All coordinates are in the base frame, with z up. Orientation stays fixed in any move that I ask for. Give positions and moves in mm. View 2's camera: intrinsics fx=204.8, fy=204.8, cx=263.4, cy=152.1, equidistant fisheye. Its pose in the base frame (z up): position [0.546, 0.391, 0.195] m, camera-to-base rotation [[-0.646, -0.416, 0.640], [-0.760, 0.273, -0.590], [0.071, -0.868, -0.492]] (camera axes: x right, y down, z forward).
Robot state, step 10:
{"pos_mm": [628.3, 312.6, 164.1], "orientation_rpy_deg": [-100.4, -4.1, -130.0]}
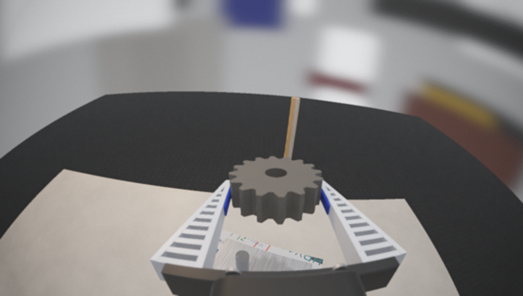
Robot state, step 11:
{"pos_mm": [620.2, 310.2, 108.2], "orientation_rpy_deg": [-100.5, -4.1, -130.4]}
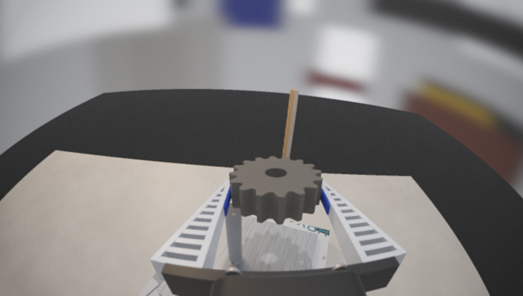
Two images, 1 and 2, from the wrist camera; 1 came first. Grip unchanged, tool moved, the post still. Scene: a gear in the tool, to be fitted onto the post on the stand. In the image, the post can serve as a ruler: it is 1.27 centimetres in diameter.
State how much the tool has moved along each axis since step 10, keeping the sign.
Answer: [-8.1, -2.4, -55.9]
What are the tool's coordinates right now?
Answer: [620.2, 310.2, 108.2]
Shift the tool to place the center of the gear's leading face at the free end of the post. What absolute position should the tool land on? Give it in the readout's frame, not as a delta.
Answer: [639.7, 330.8, 93.0]
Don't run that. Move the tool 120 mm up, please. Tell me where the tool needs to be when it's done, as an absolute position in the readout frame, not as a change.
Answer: [620.2, 310.2, 228.2]
